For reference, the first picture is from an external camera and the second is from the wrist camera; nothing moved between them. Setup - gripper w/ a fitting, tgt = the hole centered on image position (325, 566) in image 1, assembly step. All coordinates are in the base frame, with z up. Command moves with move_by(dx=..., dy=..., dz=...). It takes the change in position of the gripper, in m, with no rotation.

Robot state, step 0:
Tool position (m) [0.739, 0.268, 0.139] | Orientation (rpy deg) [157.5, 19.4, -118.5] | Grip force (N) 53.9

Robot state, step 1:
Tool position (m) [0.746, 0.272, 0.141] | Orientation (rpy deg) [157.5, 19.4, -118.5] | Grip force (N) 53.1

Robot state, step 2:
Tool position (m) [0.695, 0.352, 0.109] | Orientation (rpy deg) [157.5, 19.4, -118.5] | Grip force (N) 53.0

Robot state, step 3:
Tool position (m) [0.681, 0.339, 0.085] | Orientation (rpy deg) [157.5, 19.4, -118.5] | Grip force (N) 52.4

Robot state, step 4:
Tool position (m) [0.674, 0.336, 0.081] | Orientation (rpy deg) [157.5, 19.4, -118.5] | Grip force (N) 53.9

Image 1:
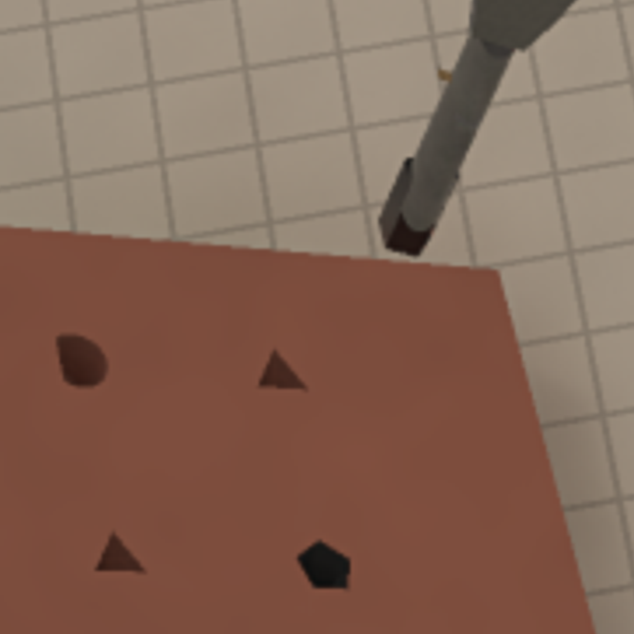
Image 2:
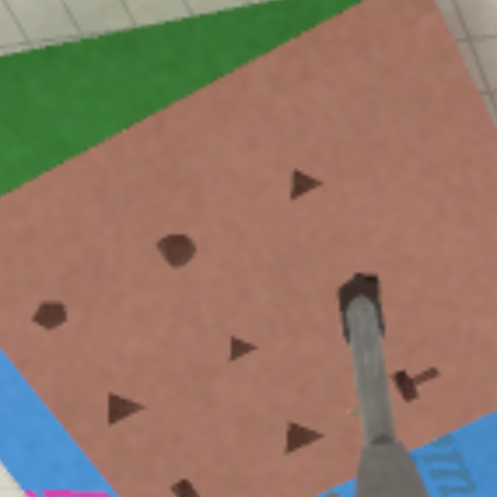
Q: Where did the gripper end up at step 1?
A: [0.746, 0.272, 0.141]
